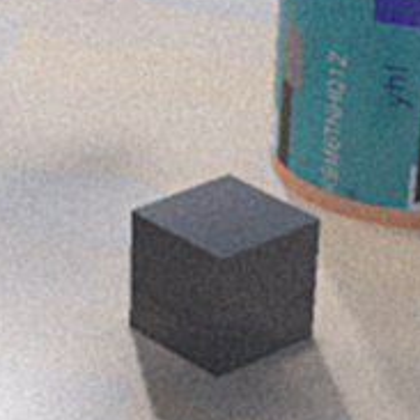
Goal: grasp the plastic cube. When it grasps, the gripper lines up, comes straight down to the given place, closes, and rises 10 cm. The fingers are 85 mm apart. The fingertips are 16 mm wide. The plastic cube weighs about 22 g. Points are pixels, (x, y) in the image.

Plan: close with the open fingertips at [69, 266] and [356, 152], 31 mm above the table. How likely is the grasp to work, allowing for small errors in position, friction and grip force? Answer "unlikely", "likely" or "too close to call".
unlikely
